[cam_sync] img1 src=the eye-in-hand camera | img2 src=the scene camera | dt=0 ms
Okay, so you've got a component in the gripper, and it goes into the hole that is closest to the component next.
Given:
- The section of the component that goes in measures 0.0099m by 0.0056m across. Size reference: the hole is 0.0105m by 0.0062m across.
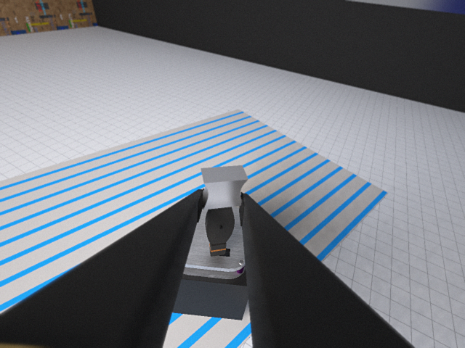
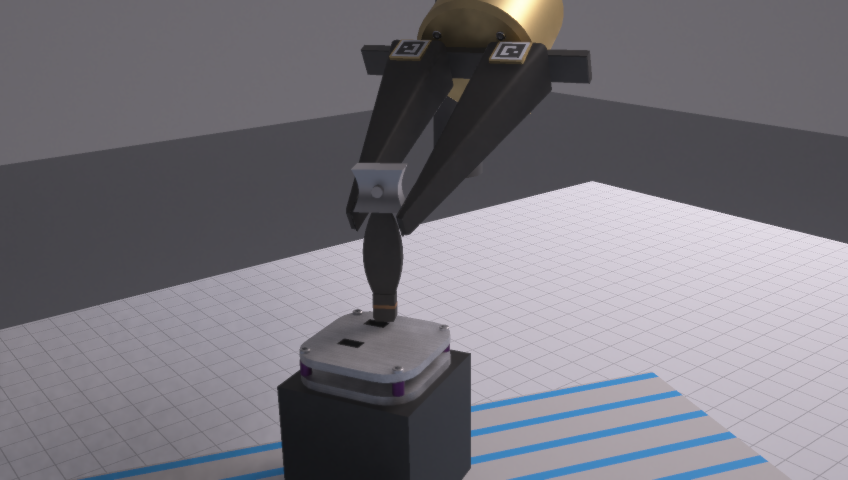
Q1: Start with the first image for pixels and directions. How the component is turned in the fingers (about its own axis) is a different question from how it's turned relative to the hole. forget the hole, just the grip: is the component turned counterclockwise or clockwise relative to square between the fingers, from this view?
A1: counterclockwise

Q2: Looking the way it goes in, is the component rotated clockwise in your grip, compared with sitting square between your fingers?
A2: No

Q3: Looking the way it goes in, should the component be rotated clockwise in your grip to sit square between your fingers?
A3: Yes

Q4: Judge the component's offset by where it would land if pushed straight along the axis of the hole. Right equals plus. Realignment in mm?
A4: 4 mm

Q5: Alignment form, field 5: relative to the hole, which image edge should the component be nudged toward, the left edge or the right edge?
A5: Right edge

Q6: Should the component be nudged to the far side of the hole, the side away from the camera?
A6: Yes

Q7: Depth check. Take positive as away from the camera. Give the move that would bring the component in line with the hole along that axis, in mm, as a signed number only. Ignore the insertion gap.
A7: +2

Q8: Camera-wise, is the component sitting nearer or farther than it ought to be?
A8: nearer

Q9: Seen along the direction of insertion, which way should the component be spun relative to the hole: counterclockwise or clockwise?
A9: It should be spun clockwise.

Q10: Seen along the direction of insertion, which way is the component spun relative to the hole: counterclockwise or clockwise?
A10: It's spun counterclockwise.
